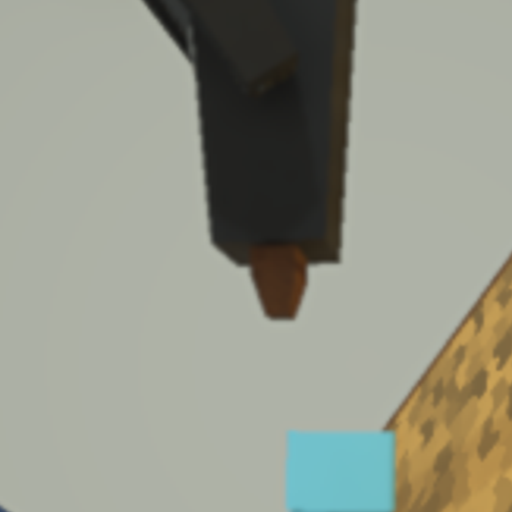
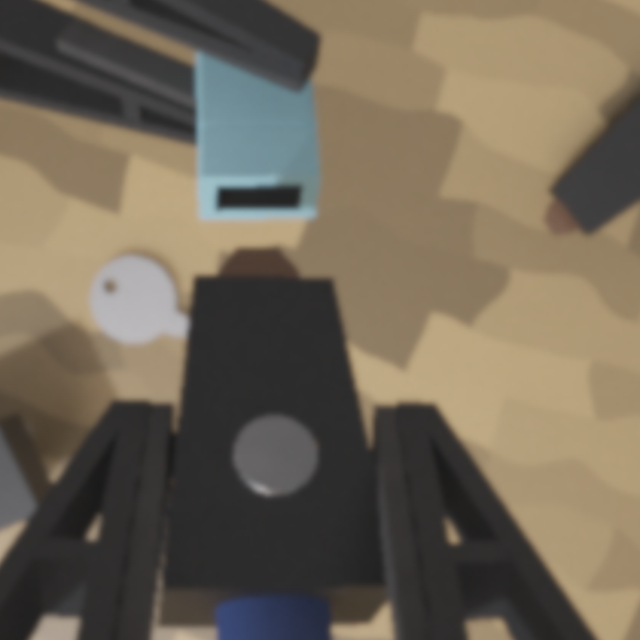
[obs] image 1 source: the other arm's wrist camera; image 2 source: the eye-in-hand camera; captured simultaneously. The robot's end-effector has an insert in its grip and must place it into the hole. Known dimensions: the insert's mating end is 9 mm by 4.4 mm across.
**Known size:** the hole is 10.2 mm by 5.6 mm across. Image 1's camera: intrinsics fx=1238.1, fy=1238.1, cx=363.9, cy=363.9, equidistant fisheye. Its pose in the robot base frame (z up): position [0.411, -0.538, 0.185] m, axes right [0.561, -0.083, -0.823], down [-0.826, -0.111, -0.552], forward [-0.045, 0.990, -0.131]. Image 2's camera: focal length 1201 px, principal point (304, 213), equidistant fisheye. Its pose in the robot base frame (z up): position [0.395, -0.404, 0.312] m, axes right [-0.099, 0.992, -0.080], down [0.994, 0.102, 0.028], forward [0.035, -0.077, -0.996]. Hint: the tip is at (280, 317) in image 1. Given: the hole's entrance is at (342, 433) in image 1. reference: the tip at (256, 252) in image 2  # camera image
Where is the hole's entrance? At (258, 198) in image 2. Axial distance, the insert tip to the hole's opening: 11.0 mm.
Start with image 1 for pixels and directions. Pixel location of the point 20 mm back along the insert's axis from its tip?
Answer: (277, 116)

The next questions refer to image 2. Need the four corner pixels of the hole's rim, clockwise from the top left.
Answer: (217, 186), (302, 185), (298, 209), (216, 210)

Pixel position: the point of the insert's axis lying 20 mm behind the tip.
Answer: (263, 415)

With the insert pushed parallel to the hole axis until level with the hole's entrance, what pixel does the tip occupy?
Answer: (252, 170)

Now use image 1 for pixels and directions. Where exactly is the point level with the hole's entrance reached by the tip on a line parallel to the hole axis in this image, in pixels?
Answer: (278, 432)

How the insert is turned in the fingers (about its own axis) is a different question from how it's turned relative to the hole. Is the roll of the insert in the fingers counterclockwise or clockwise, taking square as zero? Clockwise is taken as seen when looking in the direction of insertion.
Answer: Clockwise

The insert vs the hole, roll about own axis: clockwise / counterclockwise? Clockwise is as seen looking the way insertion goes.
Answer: Clockwise

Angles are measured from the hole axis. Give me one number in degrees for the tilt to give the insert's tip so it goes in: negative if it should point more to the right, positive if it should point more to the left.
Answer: +2°

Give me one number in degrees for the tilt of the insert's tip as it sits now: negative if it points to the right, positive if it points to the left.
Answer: -2°
